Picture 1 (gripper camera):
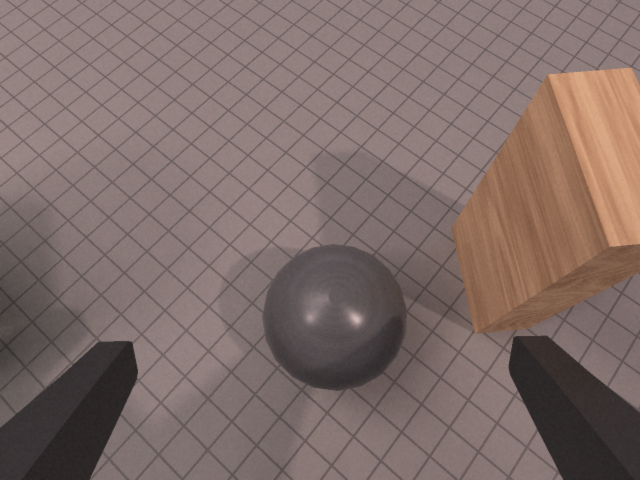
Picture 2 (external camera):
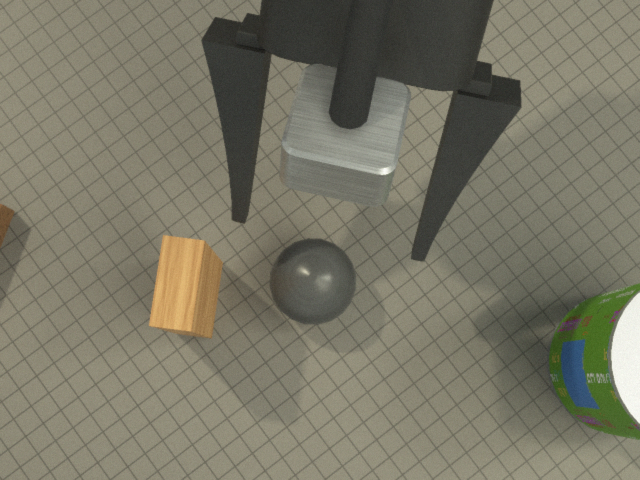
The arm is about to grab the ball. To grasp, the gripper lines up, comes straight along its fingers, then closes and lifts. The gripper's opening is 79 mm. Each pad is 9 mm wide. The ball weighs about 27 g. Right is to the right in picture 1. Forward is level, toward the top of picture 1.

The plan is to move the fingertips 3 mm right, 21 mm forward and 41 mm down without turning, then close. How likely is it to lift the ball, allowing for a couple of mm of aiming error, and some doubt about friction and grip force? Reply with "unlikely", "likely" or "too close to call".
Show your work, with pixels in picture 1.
Open fingertips: [204, 308] and [459, 304]
Their height above the table: 23 mm
Way in: clear.
The fingers overlap it by 23 mm from their tips.
Width at the pads: 43 mm
Once gripped, the pads press on it head-on.
Weight: about 27 g
Center of mass: [334, 315]
The pads can hold that.
Answer: likely

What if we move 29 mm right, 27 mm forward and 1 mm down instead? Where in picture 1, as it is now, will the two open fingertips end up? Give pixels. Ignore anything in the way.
[279, 241] and [615, 236]

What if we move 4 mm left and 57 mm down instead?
[188, 383] and [431, 379]

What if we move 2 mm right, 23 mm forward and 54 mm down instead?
[212, 311] and [446, 308]
